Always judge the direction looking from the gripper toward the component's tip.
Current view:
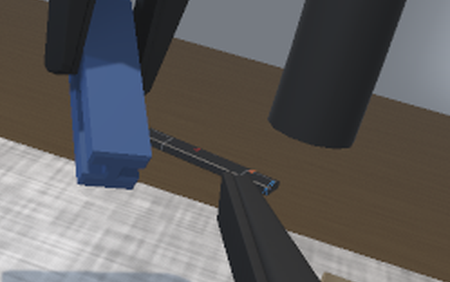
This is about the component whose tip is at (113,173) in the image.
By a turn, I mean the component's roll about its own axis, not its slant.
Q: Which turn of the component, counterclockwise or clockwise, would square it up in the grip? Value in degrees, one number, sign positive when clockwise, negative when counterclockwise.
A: -16
